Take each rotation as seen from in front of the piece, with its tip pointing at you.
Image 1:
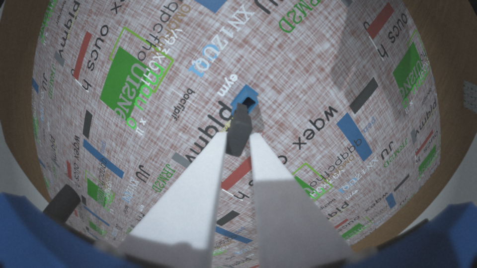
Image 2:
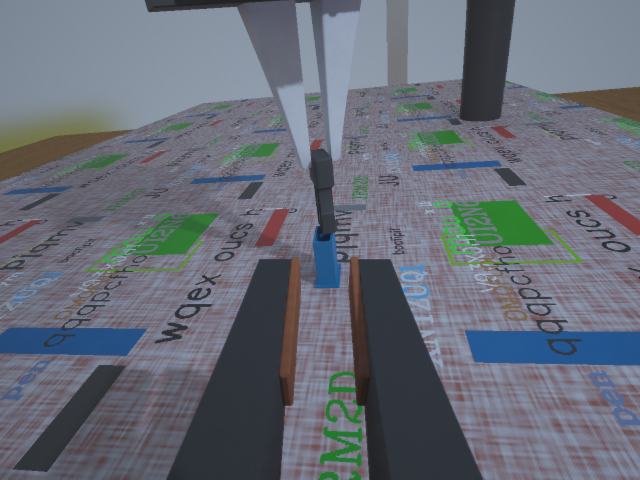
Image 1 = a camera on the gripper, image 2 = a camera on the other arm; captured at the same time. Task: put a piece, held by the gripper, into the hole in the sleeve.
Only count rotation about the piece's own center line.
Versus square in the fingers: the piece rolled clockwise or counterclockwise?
Counterclockwise
